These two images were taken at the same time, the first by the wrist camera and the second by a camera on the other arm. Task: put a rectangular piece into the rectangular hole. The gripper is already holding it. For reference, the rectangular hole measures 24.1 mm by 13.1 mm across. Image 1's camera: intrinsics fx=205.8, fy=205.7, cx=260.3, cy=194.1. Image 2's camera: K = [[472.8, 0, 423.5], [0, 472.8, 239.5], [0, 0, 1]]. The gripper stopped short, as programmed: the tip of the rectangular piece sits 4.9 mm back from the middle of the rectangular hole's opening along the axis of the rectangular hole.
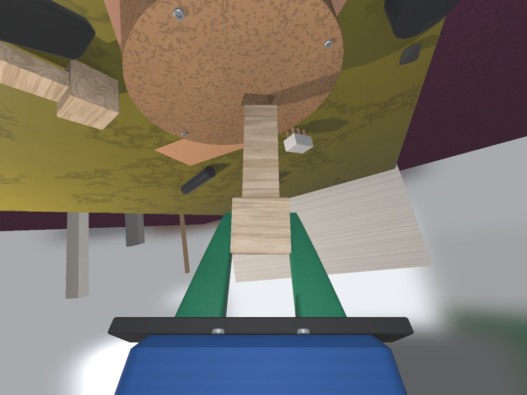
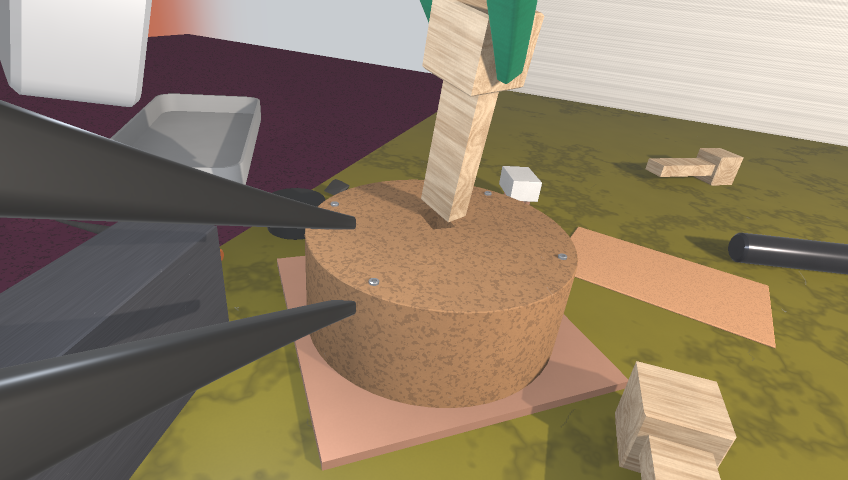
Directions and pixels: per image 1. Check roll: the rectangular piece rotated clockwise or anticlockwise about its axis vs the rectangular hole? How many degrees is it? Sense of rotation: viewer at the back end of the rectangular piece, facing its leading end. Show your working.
Across its leading end, its midline runs from x=245, y=110 to x=276, y=110
Matched to the rectangular hole, that would run from x=245, y=107 to x=275, y=114
So it's rolled about 18° anticlockwise
=> anticlockwise, 18 degrees
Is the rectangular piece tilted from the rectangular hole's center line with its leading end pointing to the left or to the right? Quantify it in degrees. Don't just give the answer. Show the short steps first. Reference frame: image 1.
Leading end at x=260, y=110
50 mm back along its center line: x=260, y=171
If it were straight, that would be at x=273, y=172
The difference has a component of 12.2 px to the left
At about 1.43 px/mm, that's 12.2 / 1.43 = 8.5 mm
Its back end leans asin(8.5 / 50) = 10° that way, so its leading end points to the right
=> right, 10 degrees
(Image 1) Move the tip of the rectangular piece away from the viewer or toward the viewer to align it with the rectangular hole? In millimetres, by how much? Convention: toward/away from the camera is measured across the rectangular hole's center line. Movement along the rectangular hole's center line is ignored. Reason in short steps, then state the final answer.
Image 1: leading end at x=260, y=110, rectangular hole at x=258, y=100
Image 2: leading end at x=443, y=207, rectangular hole at x=435, y=218
Let g be the gap along the axis, d the offset away from image 1's camera, and s the offset to the right in image 1
s ≈ 0.4 mm
In image 1 it looks 7.4 mm out along the axis: 0.8 g + 0.6 d = 7.4
In image 2 it looks 3.3 mm across the axis (right is positive): 0.62 d - 0.78 s = 3.3
Solving: g = 4.9 mm, d = 5.8 mm
=> toward, 5.8 mm
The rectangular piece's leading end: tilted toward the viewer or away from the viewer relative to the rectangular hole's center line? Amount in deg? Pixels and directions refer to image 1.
away, 5 degrees
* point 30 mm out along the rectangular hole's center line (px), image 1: x=265, y=137
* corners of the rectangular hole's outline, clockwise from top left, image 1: x=244, y=93, x=276, y=95, x=269, y=107, x=240, y=105
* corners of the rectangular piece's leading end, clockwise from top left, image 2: x=420, y=198, x=438, y=193, x=465, y=215, x=448, y=222
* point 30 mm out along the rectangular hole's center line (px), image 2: x=441, y=166
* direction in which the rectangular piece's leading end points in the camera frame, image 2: [-0.16, 0.76, 0.63]
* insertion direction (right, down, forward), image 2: [-0.10, 0.87, 0.48]
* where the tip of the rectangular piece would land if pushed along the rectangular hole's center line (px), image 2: x=442, y=215
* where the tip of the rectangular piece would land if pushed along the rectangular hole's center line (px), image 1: x=259, y=105
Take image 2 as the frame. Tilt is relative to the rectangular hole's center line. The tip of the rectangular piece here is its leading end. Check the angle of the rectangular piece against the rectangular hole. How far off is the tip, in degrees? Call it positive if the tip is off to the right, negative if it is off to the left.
-5°
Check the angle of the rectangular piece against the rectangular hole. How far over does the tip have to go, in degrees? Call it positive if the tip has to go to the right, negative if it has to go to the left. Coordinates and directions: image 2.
+5°
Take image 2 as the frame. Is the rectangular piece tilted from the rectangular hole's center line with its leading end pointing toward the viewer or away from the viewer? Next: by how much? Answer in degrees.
away, 10 degrees
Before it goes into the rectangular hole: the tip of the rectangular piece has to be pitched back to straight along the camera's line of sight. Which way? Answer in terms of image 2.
Toward the lens
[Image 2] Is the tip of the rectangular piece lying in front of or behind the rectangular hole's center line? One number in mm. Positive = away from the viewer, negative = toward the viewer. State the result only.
4.9
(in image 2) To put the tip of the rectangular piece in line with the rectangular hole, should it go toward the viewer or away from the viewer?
toward
